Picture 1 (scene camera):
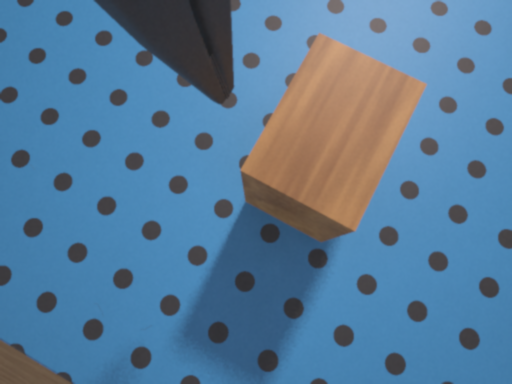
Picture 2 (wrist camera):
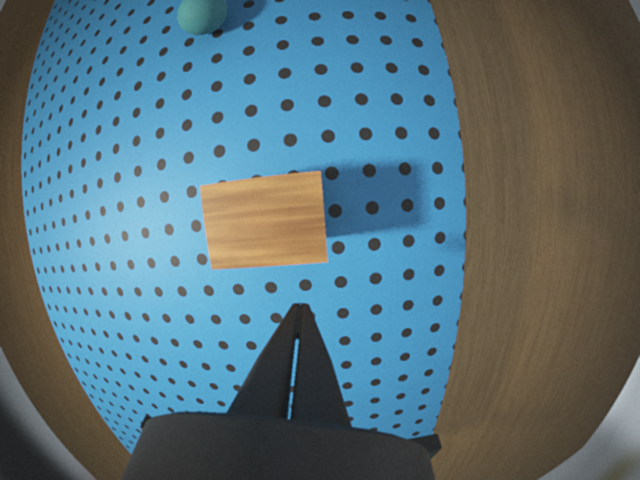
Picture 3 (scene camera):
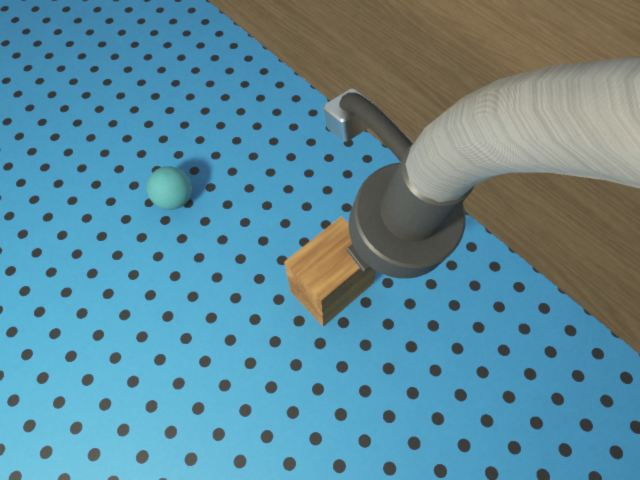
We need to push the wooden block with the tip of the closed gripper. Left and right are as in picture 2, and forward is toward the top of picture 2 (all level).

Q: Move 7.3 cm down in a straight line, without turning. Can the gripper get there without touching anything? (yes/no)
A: yes
